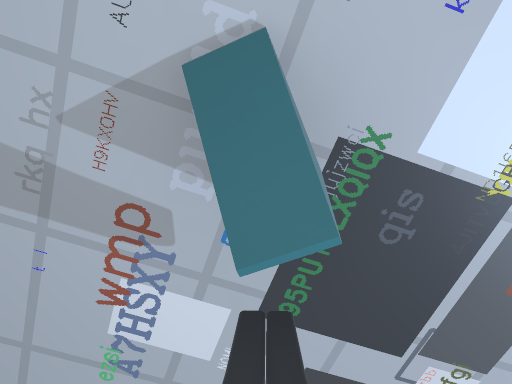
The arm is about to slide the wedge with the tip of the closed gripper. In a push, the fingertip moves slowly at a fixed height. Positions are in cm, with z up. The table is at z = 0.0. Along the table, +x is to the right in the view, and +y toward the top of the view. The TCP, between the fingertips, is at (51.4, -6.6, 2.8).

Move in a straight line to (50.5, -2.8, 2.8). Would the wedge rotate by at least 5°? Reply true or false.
true

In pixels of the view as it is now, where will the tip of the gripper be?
(226, 208)

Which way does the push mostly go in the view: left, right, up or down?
up

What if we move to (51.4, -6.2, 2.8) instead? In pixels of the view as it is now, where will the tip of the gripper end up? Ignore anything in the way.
(266, 316)

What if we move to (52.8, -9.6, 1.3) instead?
(306, 361)
